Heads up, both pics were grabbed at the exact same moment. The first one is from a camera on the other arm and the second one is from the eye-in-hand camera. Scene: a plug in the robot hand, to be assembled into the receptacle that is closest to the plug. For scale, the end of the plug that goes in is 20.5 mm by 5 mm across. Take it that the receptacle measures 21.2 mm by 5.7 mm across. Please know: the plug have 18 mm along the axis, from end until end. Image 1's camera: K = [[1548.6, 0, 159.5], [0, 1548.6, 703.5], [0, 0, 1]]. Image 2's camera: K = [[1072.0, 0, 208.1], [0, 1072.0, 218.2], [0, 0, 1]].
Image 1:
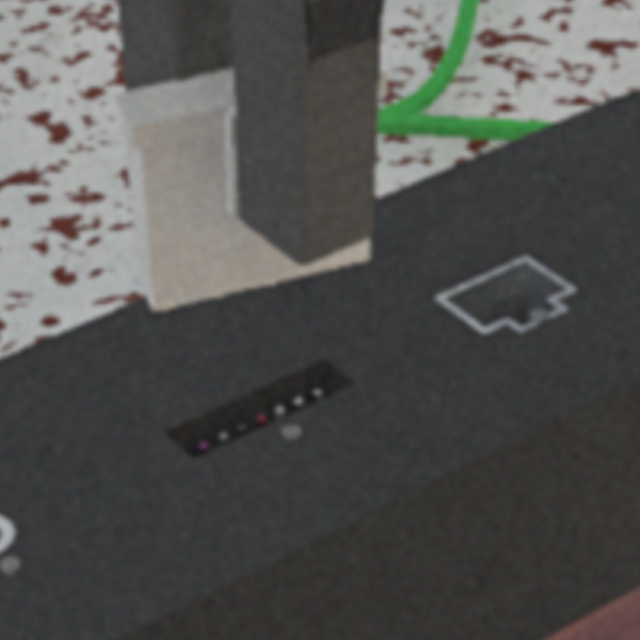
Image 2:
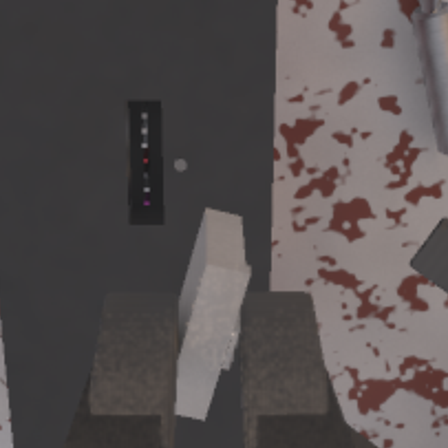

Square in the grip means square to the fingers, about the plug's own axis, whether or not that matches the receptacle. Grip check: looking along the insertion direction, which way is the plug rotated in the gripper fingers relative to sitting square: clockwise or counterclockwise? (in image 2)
Clockwise
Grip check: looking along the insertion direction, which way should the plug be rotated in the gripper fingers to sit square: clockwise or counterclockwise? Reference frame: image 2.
Counterclockwise
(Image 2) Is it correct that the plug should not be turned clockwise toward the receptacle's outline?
Yes
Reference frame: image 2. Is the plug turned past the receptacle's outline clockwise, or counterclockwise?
clockwise
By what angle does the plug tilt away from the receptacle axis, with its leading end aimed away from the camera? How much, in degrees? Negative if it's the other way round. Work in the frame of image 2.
0
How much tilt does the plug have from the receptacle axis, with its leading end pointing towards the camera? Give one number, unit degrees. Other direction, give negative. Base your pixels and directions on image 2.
0
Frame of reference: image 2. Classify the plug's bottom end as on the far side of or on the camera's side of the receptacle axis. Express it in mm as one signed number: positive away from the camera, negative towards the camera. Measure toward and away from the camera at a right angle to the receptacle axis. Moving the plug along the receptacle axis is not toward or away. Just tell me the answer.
6.0
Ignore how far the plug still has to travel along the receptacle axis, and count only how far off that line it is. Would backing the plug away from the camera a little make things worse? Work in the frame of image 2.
Yes
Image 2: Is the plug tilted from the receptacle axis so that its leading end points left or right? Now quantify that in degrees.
left, 1°
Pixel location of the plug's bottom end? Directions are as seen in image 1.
[253, 272]
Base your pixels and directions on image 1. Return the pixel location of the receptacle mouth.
[261, 407]
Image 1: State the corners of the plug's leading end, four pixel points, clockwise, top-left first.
[137, 282], [348, 233], [369, 262], [154, 313]
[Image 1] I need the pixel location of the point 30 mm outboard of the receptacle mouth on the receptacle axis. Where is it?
[255, 150]
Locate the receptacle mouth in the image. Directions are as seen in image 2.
[144, 164]
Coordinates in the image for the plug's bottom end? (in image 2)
[204, 275]
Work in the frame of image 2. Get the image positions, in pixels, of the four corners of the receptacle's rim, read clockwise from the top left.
[124, 100], [161, 100], [164, 224], [129, 224]
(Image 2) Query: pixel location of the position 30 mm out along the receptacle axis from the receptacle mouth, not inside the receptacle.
[133, 250]
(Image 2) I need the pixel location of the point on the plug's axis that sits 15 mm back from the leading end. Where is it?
[205, 331]
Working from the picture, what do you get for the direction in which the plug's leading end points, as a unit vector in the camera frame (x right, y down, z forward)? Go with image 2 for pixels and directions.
[-0.01, -0.43, 0.90]
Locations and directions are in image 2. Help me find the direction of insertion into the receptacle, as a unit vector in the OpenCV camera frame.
[0.00, -0.43, 0.90]
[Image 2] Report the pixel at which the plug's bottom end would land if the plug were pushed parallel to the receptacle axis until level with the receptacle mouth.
[204, 203]
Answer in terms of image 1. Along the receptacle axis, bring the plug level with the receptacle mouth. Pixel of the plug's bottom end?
[258, 478]
